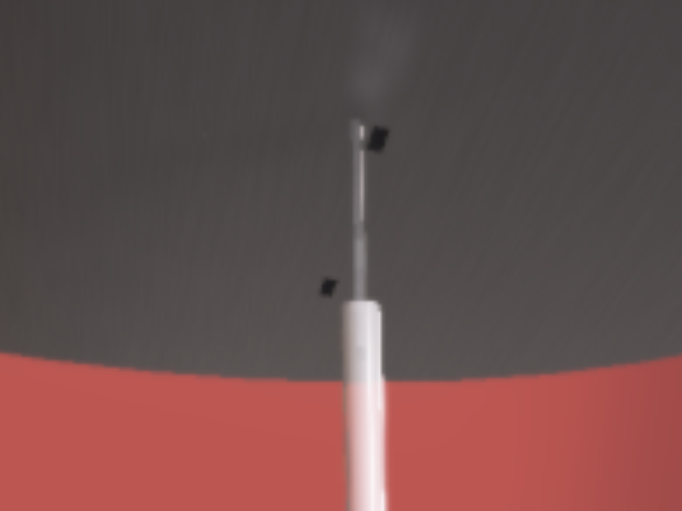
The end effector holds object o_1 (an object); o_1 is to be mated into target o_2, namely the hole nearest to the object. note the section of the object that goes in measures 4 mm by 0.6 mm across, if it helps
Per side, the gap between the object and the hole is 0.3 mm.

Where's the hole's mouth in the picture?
[377, 139]
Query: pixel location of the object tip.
[357, 128]
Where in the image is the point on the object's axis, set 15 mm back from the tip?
[361, 324]
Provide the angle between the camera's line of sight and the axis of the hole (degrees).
67°
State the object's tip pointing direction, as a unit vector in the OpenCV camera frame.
[-0.03, -0.99, 0.17]
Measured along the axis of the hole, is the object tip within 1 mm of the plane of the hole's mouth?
Yes
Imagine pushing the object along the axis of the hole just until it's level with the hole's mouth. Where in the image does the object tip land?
[358, 120]
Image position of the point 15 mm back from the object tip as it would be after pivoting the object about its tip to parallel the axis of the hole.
[328, 319]
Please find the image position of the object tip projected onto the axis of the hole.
[376, 147]
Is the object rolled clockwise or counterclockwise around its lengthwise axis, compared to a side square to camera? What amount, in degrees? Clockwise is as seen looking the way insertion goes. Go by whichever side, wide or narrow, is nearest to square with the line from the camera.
Unclear from this view: somewhere between 6° clockwise and 24° counterclockwise. I'd look again from closer, or from another side.
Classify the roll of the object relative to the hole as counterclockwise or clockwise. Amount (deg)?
Can't tell exactly from this view: somewhere between 2° clockwise and 28° counterclockwise. I'd look again from closer, or from another side.
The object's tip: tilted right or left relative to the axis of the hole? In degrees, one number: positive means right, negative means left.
-9
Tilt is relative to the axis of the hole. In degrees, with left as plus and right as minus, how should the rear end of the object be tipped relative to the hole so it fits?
+9°
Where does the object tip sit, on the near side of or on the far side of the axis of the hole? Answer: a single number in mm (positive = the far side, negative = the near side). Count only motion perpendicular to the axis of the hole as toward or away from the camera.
-2.9
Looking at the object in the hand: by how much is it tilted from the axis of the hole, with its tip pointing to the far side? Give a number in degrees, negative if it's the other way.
-2
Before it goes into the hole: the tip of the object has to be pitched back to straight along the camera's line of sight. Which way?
Away from the lens
